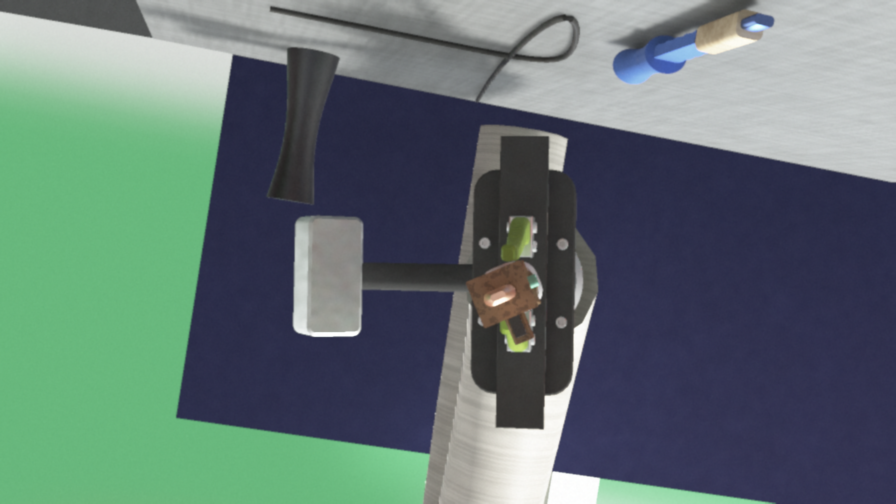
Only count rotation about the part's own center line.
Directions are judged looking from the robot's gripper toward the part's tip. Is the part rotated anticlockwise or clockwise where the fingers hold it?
Clockwise
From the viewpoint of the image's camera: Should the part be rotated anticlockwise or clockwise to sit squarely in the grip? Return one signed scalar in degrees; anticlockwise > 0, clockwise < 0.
-23.7
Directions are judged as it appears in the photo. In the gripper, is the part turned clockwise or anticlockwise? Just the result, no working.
Anticlockwise
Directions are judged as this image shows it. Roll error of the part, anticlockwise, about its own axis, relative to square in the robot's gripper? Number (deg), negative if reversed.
23.7
